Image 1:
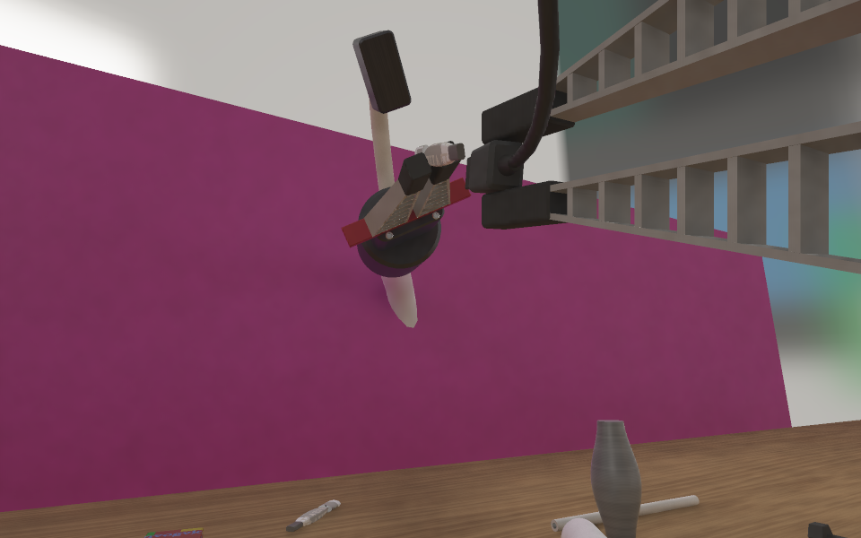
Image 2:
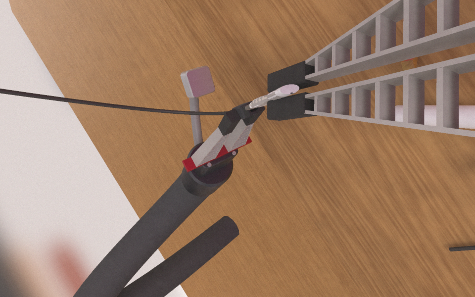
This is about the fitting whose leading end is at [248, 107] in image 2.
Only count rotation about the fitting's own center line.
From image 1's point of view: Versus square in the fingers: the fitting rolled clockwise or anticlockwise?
Clockwise

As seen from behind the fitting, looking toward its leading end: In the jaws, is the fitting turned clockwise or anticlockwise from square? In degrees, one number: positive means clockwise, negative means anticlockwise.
-12
